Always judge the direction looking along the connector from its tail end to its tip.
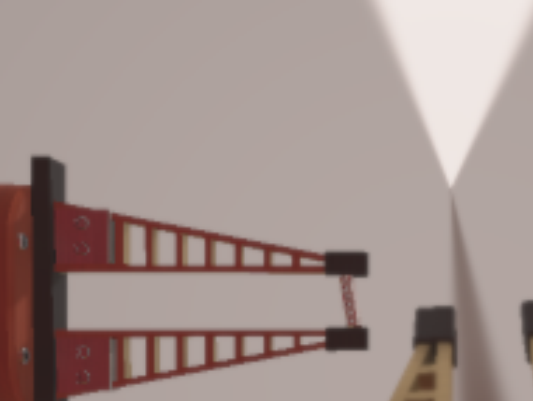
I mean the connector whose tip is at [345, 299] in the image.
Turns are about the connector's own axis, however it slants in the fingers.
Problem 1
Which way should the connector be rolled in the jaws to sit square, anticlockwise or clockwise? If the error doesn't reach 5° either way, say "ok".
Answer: Anticlockwise
